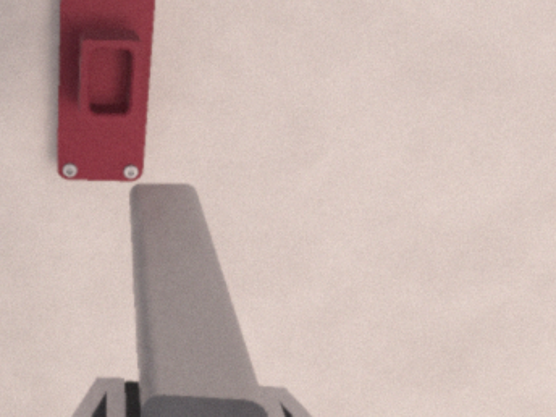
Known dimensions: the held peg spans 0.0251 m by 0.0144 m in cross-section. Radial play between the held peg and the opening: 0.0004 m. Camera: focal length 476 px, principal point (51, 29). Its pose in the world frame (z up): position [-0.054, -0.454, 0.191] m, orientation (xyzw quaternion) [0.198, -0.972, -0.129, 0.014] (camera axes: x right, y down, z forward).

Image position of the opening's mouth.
(110, 83)
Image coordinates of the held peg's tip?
(164, 235)
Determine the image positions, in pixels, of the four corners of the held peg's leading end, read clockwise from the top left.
(128, 183), (197, 183), (198, 287), (133, 285)
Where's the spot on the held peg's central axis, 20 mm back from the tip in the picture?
(175, 305)
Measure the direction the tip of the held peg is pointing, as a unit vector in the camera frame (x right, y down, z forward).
[0.13, -0.20, 0.97]
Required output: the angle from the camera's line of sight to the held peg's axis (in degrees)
35
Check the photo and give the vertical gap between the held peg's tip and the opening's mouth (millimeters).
77.1
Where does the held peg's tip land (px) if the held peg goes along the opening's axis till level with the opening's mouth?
(122, 97)
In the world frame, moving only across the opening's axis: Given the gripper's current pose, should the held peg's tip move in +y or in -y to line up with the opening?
-y
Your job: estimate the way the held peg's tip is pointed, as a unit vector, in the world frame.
[-0.12, 0.01, -0.99]
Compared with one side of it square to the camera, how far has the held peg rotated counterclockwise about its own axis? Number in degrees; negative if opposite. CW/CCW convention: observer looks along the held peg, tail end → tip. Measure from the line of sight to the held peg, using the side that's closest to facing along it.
-7
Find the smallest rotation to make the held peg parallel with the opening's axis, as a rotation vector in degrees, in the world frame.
[-1, -7, 0]
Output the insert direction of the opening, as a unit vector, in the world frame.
[0.00, 0.00, -1.00]
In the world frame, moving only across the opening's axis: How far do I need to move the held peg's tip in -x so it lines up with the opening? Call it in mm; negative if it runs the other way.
-6.3
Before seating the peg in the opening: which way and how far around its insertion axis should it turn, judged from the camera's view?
clockwise 5°
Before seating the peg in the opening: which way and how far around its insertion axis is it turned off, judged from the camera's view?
counterclockwise 5°
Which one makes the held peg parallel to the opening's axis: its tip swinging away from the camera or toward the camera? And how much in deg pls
5 degrees toward
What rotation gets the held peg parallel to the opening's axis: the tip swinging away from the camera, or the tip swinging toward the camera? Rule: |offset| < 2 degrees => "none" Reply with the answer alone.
Toward
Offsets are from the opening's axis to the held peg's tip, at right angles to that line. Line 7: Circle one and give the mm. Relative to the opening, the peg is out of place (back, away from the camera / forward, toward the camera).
Back, away from the camera, 6.6 mm
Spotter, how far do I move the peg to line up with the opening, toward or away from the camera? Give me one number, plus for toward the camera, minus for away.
+6.6 mm
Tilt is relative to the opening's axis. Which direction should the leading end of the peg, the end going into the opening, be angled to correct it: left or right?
left
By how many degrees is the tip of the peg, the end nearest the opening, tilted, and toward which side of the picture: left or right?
5° to the right
